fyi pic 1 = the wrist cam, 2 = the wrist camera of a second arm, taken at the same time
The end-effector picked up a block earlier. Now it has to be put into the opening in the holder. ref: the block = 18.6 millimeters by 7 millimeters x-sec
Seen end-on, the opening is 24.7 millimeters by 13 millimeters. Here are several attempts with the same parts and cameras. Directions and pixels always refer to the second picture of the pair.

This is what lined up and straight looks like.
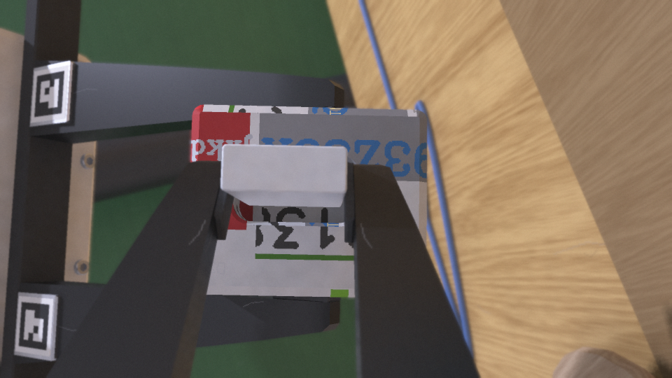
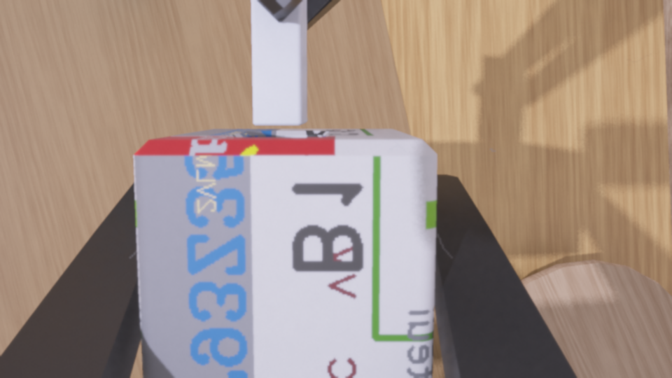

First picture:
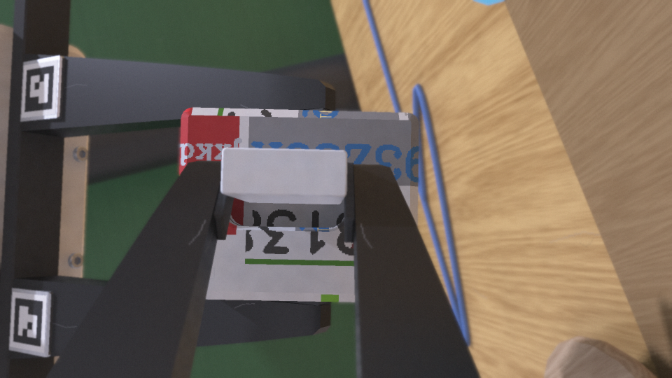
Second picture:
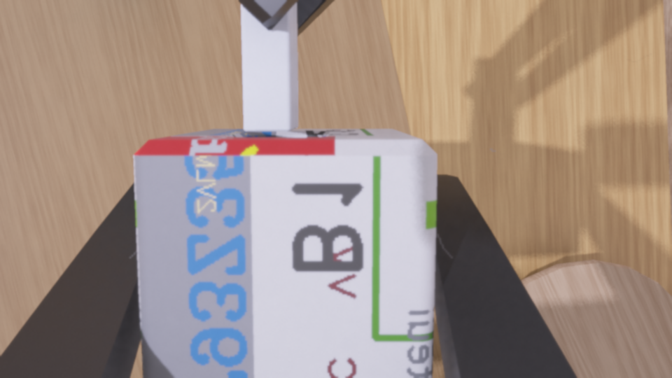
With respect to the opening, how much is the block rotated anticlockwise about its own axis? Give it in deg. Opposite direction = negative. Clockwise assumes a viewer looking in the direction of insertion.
0.0

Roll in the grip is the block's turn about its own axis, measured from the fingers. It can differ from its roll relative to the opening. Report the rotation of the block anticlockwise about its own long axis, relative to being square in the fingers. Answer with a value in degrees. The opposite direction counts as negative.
0.0
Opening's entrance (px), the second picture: (282, 133)
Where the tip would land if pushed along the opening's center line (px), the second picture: (273, 133)

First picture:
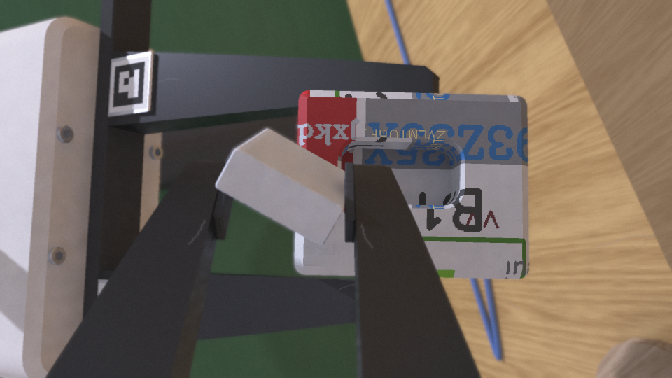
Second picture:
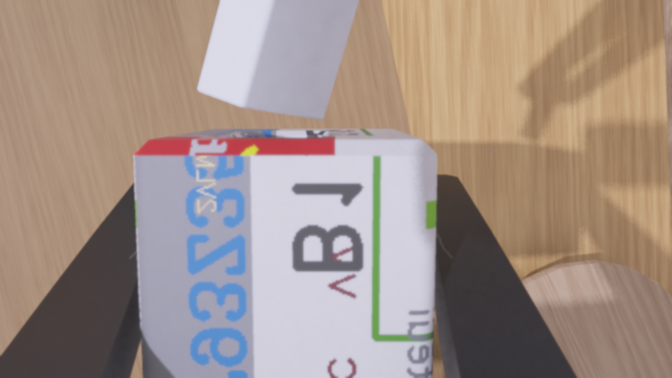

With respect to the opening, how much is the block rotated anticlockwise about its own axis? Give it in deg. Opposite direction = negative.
-28.4

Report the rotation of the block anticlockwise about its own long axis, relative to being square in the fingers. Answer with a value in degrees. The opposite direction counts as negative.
-28.0
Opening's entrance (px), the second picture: (282, 133)
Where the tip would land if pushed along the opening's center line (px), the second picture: (265, 140)

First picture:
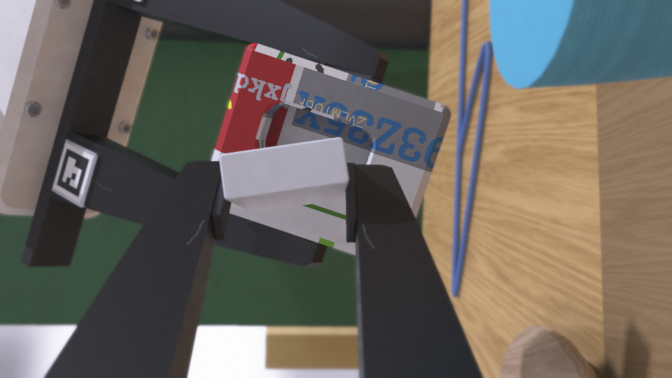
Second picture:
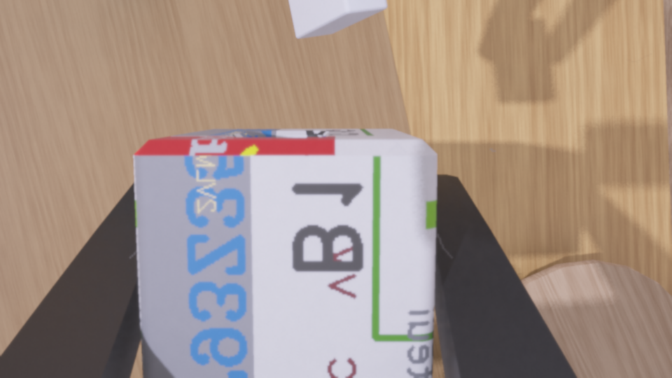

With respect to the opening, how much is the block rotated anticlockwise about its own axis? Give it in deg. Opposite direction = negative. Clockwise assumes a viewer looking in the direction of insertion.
26.9

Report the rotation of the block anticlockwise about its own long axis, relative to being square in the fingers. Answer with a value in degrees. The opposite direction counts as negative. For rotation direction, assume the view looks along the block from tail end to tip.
9.6
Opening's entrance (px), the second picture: (282, 133)
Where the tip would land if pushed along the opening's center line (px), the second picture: (339, 133)

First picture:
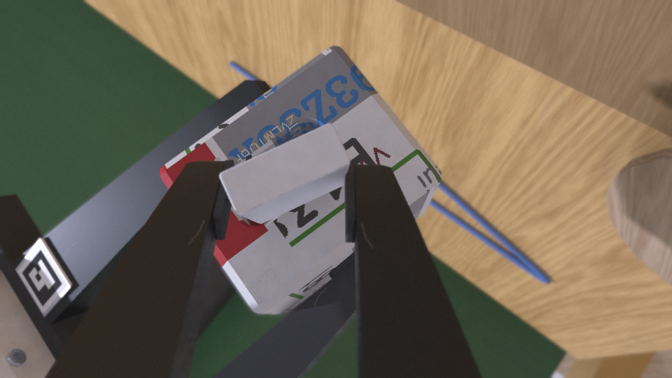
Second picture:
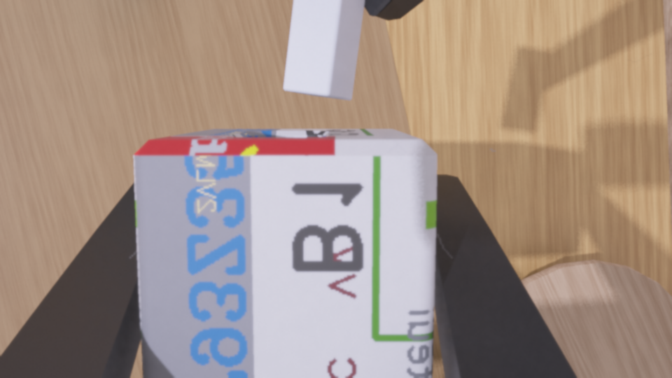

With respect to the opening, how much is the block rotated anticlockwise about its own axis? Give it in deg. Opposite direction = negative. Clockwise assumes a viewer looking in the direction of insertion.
-11.4

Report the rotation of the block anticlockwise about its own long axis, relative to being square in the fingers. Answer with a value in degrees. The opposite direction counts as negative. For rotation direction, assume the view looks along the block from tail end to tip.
26.3
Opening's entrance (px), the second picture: (282, 133)
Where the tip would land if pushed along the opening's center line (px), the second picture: (320, 133)

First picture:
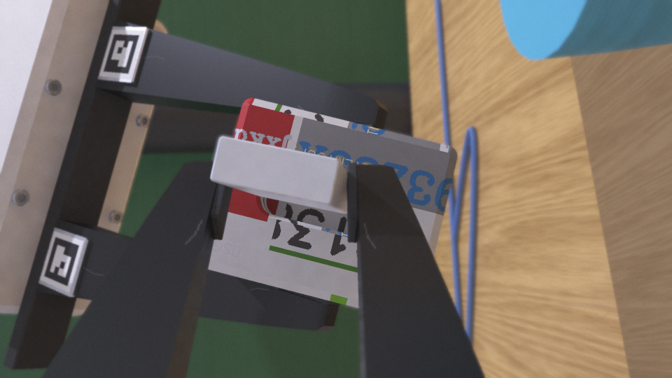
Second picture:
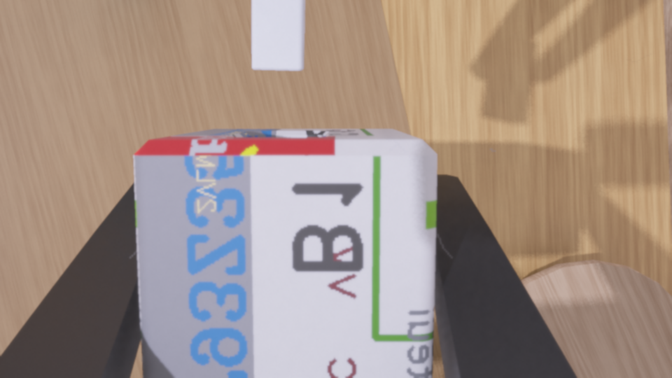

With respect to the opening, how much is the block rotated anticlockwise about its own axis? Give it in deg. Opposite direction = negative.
2.2

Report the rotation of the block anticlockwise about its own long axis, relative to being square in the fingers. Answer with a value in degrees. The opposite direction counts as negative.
-10.7
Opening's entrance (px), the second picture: (282, 133)
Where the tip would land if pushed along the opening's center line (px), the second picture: (281, 134)
